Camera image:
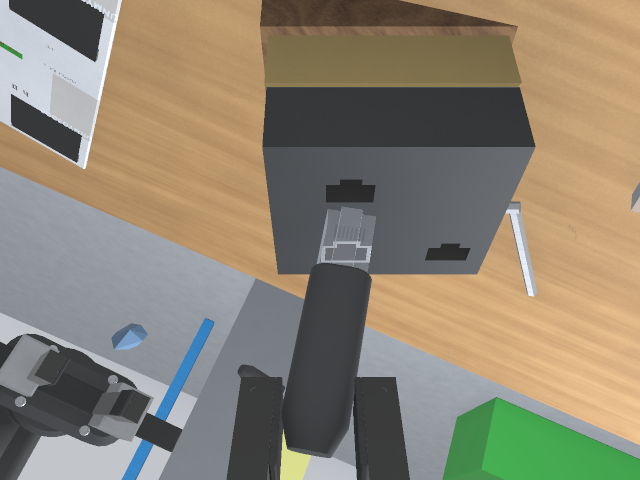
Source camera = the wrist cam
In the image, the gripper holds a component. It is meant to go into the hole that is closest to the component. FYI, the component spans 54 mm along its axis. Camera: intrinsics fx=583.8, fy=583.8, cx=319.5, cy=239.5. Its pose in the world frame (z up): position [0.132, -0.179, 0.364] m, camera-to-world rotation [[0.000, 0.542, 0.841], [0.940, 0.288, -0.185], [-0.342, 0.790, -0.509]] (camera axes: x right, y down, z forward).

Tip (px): (351, 218)
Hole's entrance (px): (350, 193)
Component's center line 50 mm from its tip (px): (313, 430)
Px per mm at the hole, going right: 4.1
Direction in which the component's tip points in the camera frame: [0.18, -0.88, 0.44]
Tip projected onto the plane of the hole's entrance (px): (350, 195)

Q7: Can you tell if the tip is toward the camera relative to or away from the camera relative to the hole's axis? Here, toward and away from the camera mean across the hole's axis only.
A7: Away

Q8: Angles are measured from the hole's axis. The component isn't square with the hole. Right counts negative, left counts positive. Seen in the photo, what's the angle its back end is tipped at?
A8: 10.8°

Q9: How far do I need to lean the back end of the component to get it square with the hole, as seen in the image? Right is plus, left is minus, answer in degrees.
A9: 10.8°

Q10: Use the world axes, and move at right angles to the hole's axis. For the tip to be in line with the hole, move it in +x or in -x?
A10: -x

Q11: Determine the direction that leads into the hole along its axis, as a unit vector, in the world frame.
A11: [0.00, -0.34, -0.94]

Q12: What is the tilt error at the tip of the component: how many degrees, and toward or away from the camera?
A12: 5.4° toward the camera

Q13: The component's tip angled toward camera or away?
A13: toward

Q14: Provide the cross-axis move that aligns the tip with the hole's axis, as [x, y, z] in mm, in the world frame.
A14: [-0.8, -0.2, 0.1]

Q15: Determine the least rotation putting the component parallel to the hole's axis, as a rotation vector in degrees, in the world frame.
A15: [-10, -6, 2]

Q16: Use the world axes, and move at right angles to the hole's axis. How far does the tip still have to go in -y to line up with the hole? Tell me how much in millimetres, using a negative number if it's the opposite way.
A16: 0
